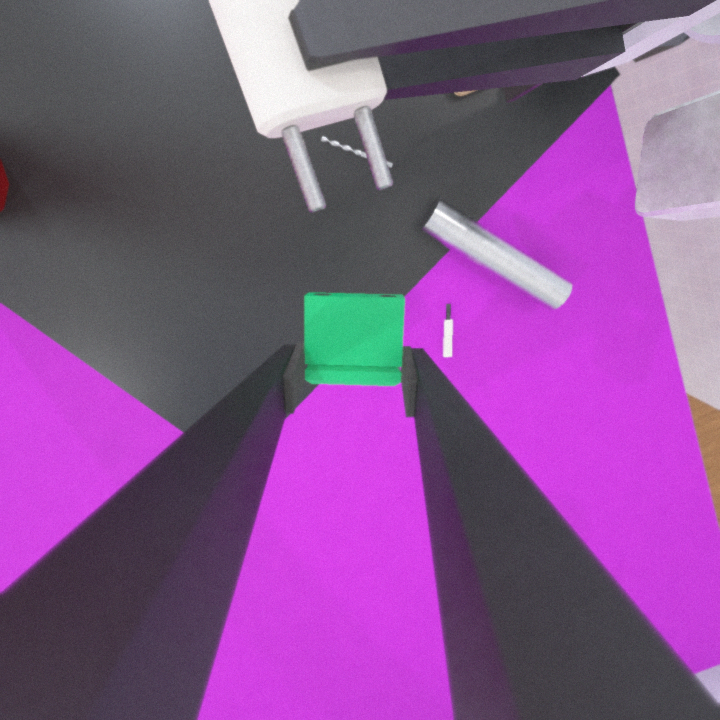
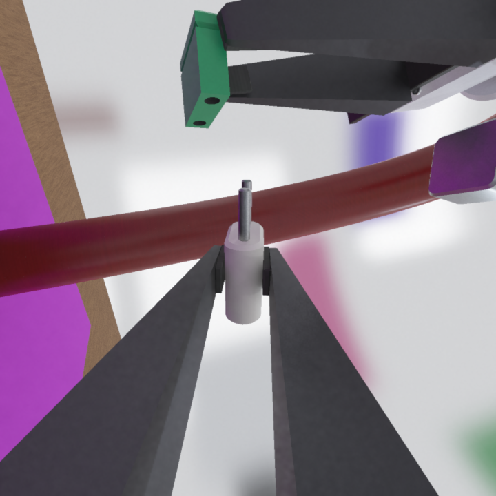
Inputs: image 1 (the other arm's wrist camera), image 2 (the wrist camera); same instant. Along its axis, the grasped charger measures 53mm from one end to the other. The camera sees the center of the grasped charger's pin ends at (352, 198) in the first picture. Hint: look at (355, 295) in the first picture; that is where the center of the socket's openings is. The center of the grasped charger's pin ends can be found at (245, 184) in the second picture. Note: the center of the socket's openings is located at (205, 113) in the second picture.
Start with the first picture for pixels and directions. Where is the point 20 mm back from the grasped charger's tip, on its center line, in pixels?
(324, 113)

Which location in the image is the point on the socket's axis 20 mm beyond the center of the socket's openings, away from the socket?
(356, 223)

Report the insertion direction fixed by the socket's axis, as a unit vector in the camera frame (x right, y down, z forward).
[-0.02, 0.97, 0.25]

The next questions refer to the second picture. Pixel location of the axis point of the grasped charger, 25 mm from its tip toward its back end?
(245, 245)

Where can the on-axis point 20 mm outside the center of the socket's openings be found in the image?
(210, 169)

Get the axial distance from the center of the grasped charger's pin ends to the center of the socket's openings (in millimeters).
25 mm

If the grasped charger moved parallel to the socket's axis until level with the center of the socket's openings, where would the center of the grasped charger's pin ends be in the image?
(240, 116)

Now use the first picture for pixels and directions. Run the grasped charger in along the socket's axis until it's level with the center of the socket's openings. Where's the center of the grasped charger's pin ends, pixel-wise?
(350, 301)

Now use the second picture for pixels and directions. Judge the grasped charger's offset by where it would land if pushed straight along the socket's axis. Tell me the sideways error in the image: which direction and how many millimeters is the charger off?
Right, 13 mm

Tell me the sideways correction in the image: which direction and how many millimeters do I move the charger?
Left, 13 mm

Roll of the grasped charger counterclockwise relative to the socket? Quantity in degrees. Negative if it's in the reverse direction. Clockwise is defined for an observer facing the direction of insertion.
+24.2

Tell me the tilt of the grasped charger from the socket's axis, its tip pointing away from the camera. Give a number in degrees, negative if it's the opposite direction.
-20.1

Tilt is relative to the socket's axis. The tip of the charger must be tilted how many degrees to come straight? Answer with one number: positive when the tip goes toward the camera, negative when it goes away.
-20.1°

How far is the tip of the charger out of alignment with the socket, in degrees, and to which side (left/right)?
4.3 degrees, right

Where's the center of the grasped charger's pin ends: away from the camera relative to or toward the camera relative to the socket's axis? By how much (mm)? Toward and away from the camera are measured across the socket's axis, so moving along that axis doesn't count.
away, 5 mm

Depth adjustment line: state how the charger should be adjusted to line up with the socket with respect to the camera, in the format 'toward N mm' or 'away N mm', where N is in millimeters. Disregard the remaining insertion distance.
toward 5 mm

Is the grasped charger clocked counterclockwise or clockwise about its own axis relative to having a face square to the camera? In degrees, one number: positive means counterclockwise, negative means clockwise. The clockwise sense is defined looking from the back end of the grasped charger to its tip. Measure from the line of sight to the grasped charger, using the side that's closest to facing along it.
+2.2
